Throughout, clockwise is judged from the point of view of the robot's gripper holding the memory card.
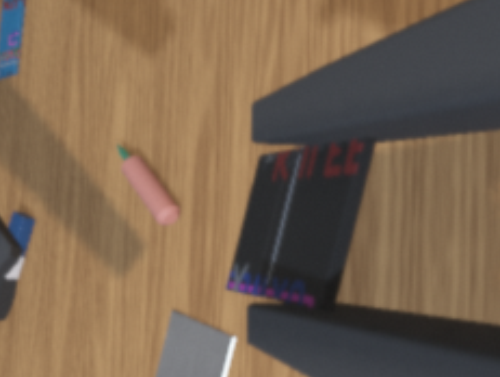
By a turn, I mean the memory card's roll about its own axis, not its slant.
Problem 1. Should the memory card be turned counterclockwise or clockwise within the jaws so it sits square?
counterclockwise
